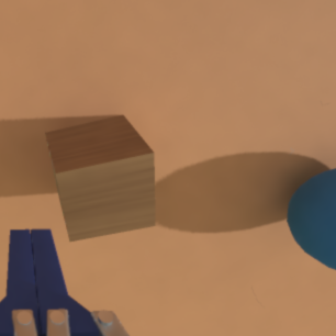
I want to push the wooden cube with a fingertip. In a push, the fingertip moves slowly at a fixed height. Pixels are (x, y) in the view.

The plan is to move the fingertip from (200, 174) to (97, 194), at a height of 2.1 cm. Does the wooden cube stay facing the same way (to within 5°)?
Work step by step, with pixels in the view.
In the view, it goes mostly left.
The center of mass is at (97, 176).
The push's line passes below the center of mass.
Pushing left, below the center of mass, turns it clockwise.
Answer: No.
